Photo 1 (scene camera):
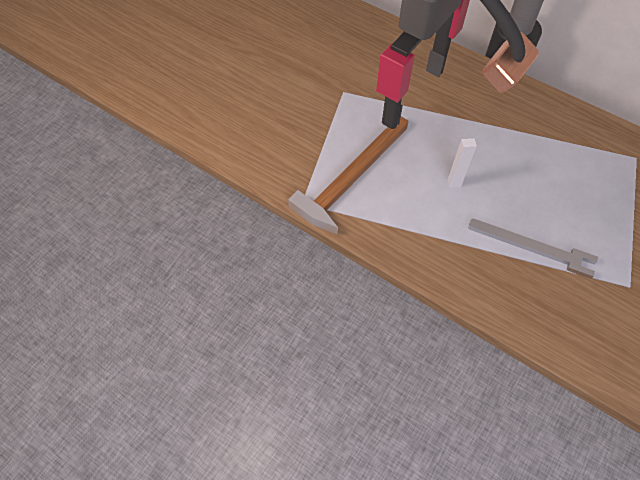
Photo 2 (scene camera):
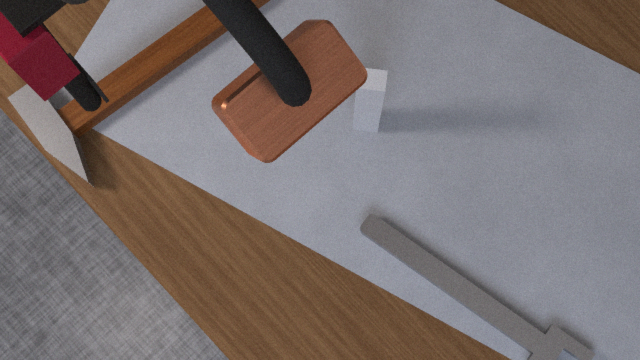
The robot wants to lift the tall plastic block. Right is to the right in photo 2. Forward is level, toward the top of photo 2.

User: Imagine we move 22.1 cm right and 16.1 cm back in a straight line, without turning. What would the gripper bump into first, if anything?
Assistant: Nothing
